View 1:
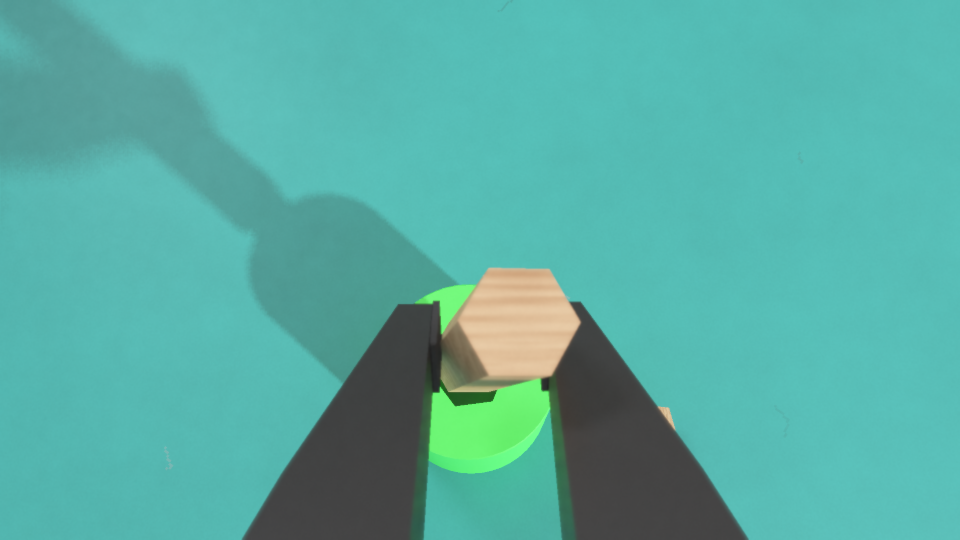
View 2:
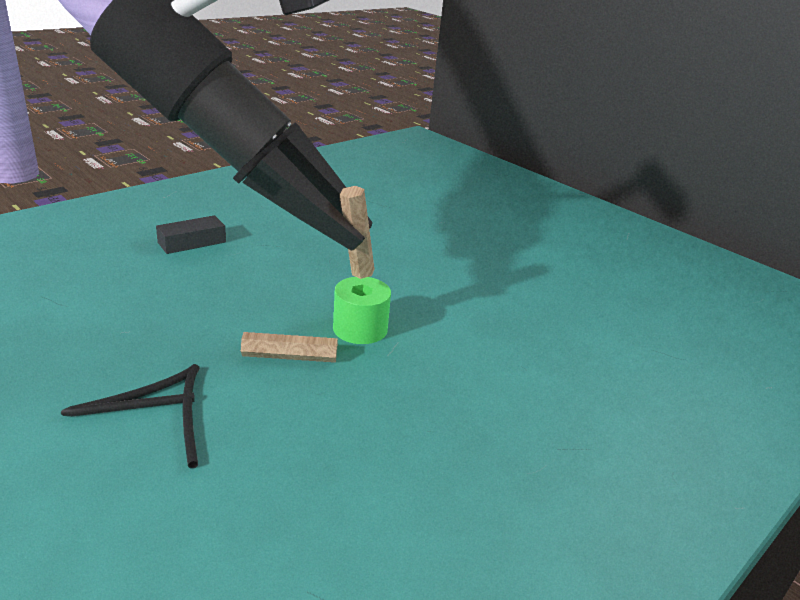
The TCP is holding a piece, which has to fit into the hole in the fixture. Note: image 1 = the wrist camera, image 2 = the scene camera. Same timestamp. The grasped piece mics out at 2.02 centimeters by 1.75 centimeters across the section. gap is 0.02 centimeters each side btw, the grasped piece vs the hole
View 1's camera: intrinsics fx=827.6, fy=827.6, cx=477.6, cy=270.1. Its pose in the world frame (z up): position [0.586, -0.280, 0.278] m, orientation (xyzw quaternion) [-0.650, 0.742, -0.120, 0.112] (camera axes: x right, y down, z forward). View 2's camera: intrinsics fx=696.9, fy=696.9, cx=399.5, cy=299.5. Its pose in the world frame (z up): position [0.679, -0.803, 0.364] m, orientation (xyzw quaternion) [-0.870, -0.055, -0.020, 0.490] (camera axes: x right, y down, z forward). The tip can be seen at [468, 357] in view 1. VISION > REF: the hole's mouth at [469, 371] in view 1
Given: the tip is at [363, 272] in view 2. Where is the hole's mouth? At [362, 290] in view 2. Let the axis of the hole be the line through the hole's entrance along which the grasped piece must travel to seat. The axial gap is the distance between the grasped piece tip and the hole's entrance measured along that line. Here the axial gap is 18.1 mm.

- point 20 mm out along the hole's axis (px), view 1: [468, 355]
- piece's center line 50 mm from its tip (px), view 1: [495, 337]
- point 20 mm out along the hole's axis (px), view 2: [363, 270]
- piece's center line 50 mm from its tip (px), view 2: [356, 221]
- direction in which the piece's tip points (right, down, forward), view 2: [0.08, 0.80, 0.60]
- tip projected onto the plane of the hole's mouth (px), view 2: [362, 290]
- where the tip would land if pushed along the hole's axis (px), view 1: [469, 371]

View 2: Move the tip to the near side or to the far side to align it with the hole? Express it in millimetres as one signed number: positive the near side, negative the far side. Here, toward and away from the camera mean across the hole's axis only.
0.0

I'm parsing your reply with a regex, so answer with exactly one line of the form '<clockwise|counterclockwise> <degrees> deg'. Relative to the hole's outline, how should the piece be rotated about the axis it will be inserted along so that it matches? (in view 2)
counterclockwise 6.9 deg

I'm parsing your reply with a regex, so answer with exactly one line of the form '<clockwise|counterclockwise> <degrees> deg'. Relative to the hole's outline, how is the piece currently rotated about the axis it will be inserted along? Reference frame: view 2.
clockwise 6.9 deg

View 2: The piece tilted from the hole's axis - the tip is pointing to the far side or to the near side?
far side

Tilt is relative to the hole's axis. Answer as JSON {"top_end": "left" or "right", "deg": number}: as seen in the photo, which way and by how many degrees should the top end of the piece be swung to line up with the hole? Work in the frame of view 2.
{"top_end": "right", "deg": 9.9}

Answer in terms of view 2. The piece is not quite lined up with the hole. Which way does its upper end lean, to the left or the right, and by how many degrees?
To the left, 9.9°

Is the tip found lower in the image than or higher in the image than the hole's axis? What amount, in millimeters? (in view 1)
0.0 mm
